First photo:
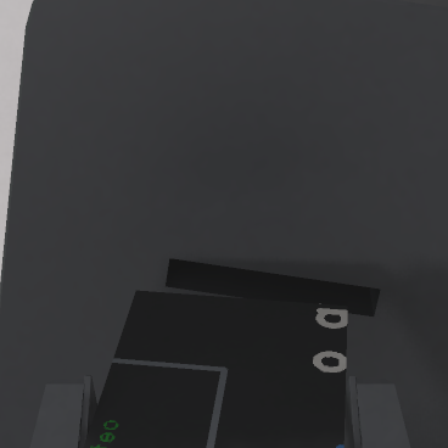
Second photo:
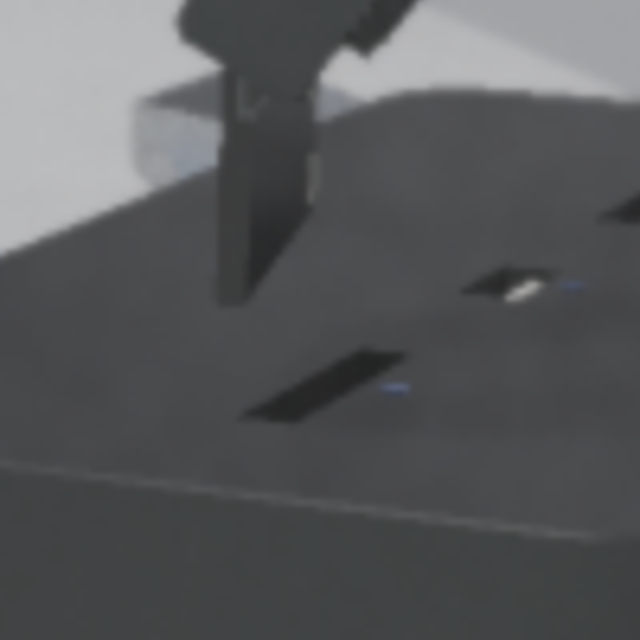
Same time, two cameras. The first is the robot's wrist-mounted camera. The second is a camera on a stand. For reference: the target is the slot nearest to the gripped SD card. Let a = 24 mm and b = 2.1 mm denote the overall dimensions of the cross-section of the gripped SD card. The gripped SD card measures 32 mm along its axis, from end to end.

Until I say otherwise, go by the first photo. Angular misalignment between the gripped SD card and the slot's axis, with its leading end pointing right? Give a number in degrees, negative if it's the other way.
5

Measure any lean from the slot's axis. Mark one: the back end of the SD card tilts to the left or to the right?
left

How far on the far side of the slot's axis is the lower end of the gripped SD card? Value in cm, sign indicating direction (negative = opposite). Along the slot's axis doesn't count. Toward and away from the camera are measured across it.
-0.43

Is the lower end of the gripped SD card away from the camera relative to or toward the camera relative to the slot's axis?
toward

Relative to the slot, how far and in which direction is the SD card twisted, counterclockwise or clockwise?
It's twisted 9° counterclockwise.

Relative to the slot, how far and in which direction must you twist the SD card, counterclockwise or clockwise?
Twist it 9° clockwise.
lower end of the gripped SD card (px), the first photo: (240, 304)
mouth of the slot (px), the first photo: (272, 287)
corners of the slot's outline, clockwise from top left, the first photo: (169, 258), (380, 289), (374, 316), (165, 286)
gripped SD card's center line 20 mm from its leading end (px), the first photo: (218, 427)
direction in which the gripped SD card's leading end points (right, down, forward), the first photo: [0.12, -0.32, 0.94]
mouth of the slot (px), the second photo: (328, 385)
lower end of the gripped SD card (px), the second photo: (266, 255)
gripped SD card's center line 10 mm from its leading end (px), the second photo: (270, 111)
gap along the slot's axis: 0.94 cm
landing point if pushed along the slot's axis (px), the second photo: (258, 391)
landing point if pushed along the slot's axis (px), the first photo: (241, 257)
